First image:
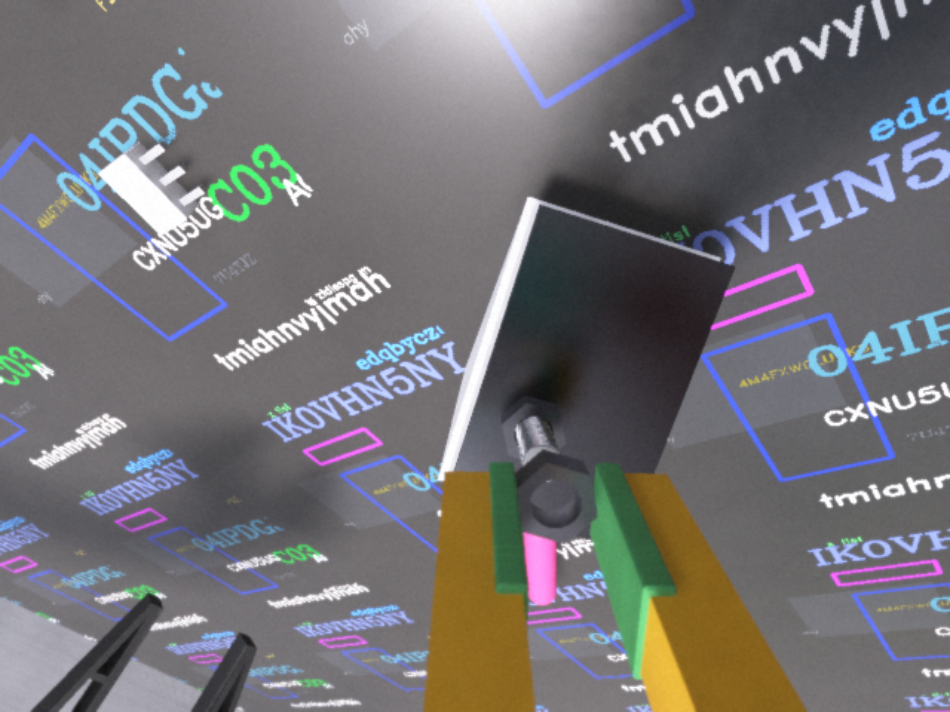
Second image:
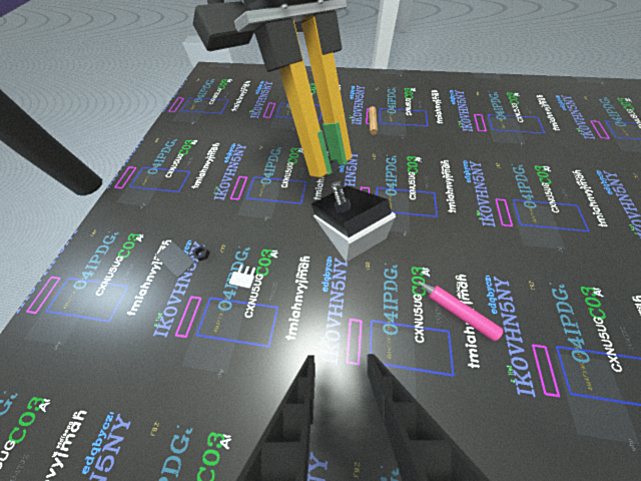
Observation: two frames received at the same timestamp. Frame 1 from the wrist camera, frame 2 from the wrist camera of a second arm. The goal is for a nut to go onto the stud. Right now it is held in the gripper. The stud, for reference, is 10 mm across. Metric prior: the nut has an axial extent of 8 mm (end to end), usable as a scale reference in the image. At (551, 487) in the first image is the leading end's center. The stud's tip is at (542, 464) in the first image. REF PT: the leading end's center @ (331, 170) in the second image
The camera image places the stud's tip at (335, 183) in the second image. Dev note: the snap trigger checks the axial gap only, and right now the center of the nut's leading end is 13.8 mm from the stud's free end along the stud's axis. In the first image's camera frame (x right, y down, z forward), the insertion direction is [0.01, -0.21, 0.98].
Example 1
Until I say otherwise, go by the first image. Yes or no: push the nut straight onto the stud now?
Yes. It's lined up and straight, so slide it straight on.
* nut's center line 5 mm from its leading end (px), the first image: (553, 497)
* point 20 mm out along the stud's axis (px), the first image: (553, 499)
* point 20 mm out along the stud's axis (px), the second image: (329, 165)
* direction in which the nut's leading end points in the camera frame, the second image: [0.32, 0.82, 0.48]
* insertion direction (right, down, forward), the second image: [0.32, 0.82, 0.48]
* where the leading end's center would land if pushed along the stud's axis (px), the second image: (335, 183)
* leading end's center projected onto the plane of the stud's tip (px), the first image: (544, 464)
